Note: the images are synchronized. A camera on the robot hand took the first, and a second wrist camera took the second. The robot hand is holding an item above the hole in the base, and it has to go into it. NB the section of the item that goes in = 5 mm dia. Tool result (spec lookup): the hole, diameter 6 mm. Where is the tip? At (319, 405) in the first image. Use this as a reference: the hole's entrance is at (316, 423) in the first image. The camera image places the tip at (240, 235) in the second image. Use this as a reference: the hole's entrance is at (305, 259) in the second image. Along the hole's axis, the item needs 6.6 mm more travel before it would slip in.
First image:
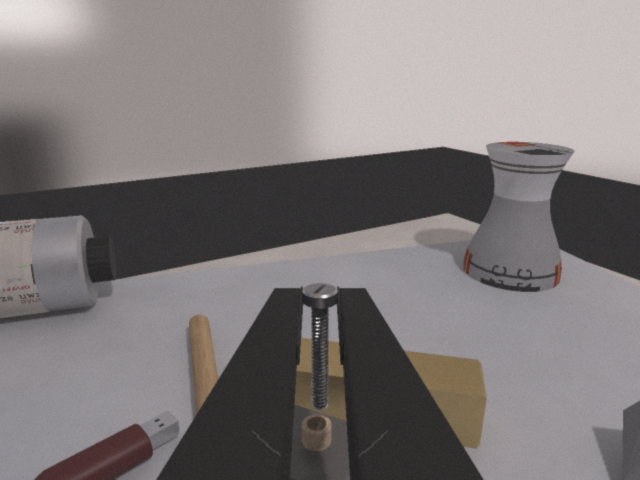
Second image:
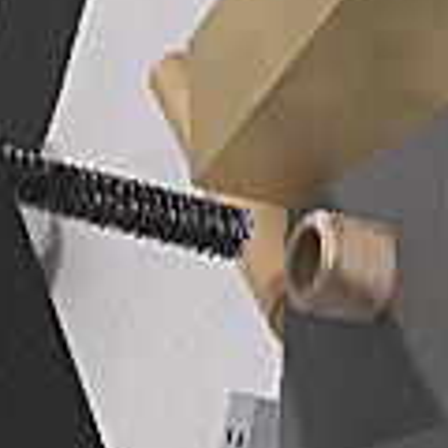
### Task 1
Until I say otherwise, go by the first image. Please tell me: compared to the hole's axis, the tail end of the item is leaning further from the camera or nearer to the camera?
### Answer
Further
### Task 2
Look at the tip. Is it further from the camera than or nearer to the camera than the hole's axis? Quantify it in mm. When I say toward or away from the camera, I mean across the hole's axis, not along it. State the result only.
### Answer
0 mm
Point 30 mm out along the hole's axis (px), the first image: (316, 336)
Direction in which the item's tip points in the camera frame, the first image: [0.00, 0.95, 0.30]
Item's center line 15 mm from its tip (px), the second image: (77, 193)
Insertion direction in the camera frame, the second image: [0.96, 0.21, 0.18]
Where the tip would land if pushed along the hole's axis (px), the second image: (309, 250)
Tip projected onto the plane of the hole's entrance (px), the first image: (319, 423)
